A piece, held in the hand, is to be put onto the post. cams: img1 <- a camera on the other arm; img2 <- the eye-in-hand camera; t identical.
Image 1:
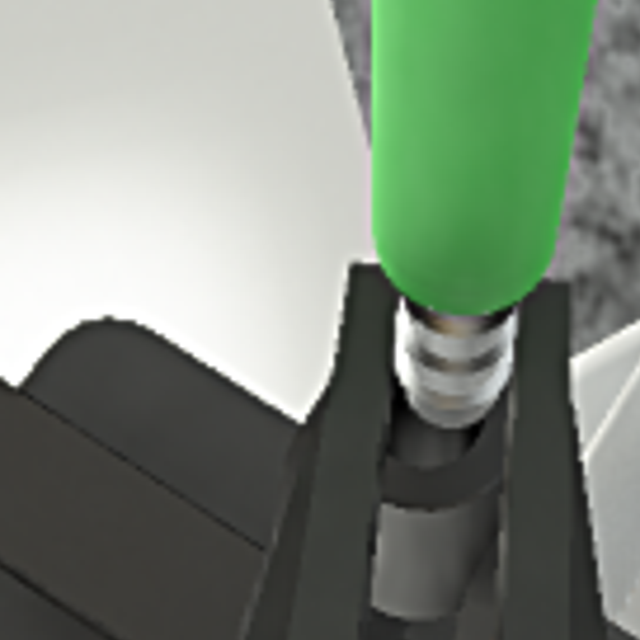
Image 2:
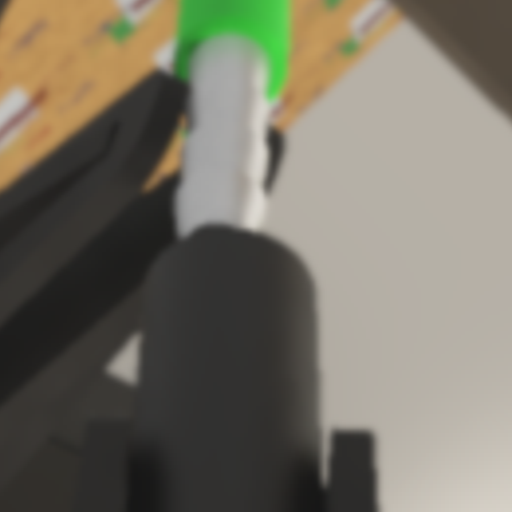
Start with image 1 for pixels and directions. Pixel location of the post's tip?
[451, 384]
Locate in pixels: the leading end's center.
[425, 408]
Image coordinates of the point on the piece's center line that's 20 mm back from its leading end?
[421, 483]
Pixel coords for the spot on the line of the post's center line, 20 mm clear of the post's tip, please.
[443, 477]
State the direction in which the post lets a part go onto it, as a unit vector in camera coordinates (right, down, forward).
[0.01, -0.42, -0.91]
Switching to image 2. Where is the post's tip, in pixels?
[217, 252]
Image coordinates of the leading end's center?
[229, 299]
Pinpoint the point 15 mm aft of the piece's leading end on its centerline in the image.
[227, 428]
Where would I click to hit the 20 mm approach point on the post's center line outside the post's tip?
[204, 431]
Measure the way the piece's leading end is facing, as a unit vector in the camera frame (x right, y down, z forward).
[0.01, -0.52, 0.85]
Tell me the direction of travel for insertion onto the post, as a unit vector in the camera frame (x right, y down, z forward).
[0.04, -0.55, 0.83]
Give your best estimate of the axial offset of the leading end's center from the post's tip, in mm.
4.2
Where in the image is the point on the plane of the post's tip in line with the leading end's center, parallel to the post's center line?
[232, 263]
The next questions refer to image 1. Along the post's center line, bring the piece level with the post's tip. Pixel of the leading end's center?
[427, 387]
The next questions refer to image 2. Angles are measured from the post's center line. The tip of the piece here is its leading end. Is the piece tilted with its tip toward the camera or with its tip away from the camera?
It's tilted 2° with its tip away from the camera.
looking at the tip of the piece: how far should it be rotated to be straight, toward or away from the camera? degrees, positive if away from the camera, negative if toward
-2°
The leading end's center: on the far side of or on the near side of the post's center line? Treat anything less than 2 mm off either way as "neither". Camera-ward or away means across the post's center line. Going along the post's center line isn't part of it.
neither
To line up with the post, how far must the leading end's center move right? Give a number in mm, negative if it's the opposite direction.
-1.1
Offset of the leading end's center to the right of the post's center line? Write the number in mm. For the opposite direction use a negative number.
+1.1
